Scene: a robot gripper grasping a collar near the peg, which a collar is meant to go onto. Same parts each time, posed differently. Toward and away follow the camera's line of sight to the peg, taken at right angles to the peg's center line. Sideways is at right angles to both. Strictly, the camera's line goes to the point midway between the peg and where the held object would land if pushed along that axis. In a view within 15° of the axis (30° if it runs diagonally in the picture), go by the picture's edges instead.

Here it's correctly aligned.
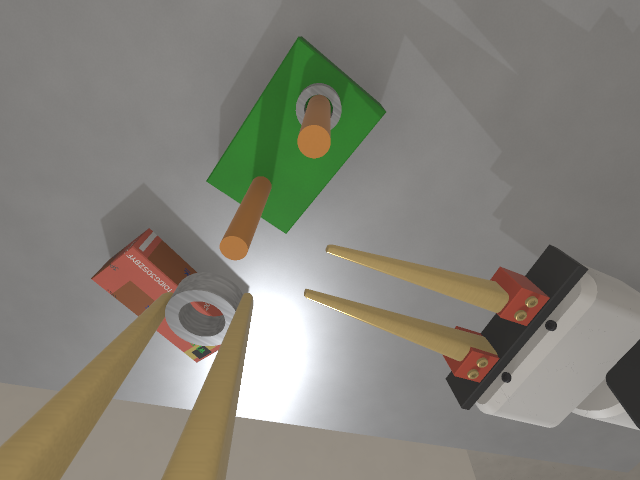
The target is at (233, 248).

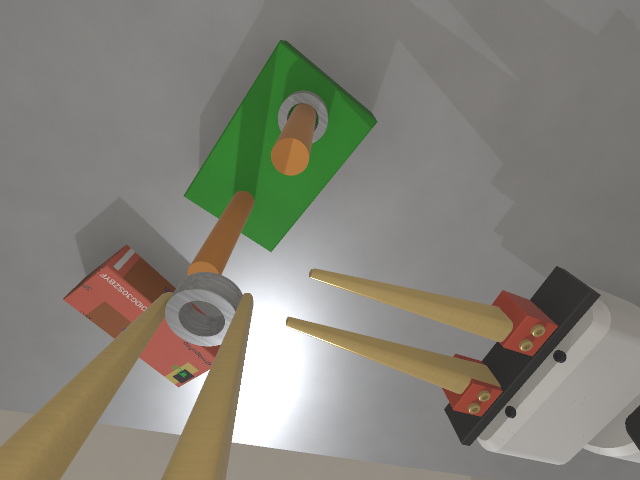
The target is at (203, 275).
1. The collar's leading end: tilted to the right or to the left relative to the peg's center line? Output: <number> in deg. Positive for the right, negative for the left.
0.5

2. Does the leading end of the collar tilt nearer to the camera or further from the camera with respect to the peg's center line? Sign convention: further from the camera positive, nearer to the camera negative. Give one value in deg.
-0.3

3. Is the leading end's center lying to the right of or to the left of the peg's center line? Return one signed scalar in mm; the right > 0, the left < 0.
5.5

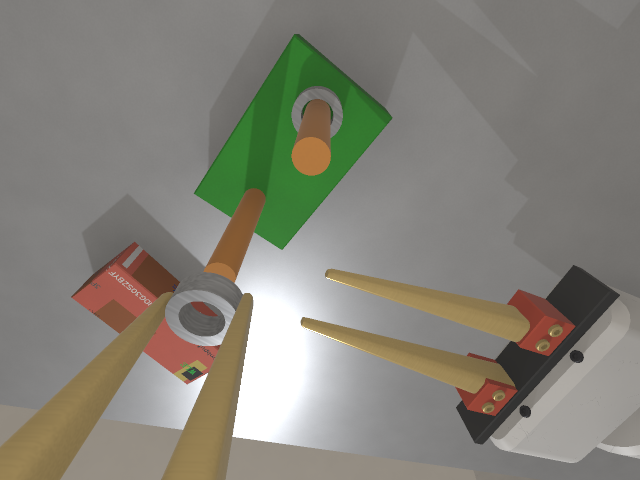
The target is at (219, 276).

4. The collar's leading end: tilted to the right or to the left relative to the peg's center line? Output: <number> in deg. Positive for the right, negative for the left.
0.0

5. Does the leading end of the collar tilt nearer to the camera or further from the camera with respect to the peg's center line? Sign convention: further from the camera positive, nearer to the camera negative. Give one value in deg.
0.0

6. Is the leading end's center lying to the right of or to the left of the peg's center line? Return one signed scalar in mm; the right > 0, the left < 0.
0.5

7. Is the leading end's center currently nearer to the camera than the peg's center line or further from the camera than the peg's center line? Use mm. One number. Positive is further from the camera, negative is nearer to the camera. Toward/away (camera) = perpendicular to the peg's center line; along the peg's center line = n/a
0.9

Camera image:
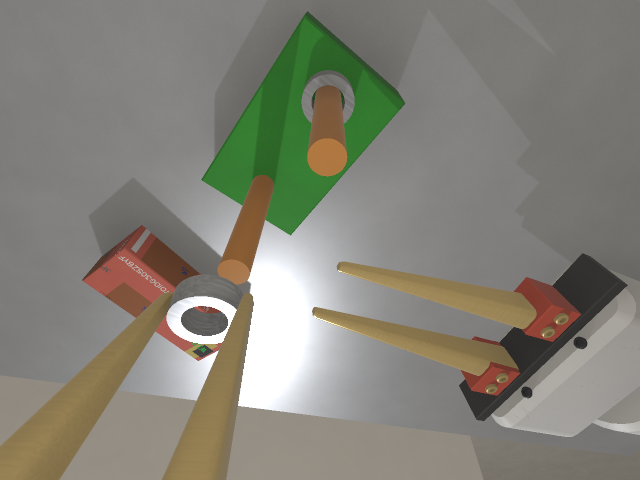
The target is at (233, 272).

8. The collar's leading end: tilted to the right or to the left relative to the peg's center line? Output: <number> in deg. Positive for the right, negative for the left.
-6.5

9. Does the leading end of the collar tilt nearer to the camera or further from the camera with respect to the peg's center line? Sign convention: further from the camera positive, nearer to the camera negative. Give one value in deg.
-0.6

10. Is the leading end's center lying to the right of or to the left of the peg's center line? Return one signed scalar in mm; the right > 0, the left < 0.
-4.1

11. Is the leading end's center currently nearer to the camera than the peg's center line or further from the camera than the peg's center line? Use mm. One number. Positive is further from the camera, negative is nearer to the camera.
2.1

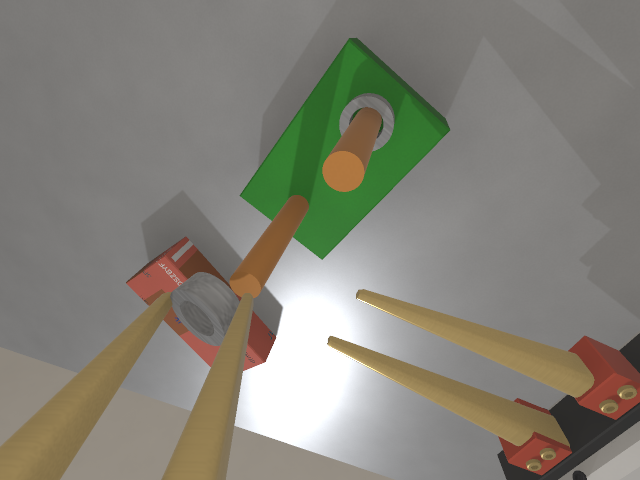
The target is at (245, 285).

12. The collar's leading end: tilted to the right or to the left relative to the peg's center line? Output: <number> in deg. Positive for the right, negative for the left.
11.7

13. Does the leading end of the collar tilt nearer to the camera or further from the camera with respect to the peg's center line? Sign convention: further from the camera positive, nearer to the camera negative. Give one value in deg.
-15.6

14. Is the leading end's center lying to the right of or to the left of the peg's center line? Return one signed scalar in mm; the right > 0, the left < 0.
-4.3

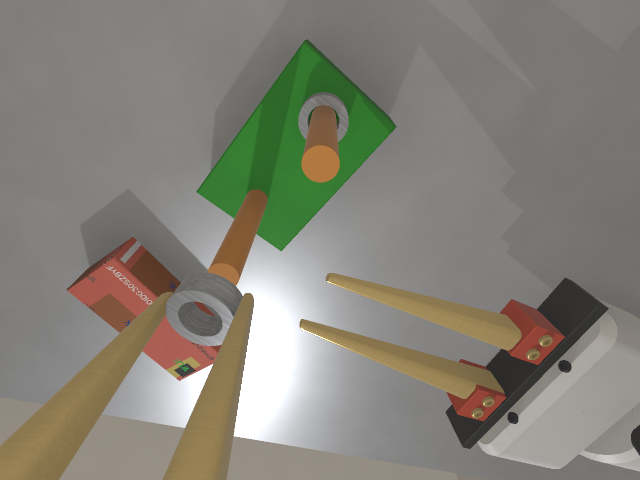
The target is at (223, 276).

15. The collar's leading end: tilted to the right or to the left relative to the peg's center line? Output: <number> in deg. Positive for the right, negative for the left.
6.2

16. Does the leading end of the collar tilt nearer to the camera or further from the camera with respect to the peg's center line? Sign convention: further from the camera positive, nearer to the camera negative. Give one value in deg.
-4.2

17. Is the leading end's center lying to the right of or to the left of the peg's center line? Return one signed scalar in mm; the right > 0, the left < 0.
-0.1

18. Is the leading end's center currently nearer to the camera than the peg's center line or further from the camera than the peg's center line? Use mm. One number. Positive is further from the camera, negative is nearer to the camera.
0.0

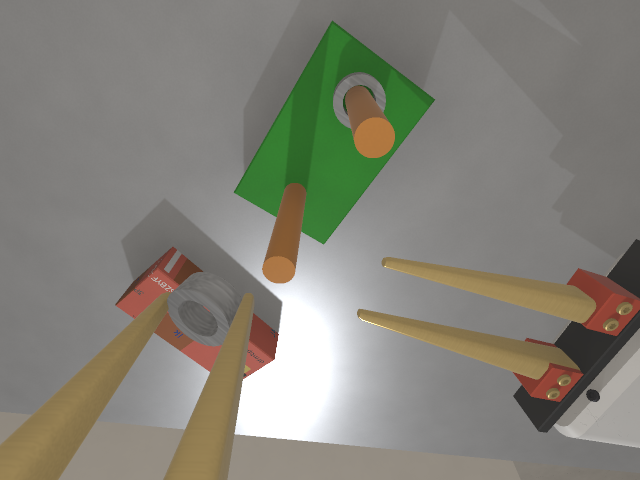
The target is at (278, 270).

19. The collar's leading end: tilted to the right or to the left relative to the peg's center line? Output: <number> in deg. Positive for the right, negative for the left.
16.8

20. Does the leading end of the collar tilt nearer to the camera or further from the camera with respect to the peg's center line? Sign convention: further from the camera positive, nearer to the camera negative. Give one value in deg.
-8.1

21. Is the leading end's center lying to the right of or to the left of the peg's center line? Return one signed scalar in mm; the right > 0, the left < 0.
-15.6

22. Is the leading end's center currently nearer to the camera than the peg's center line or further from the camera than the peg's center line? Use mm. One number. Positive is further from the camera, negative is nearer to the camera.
10.0
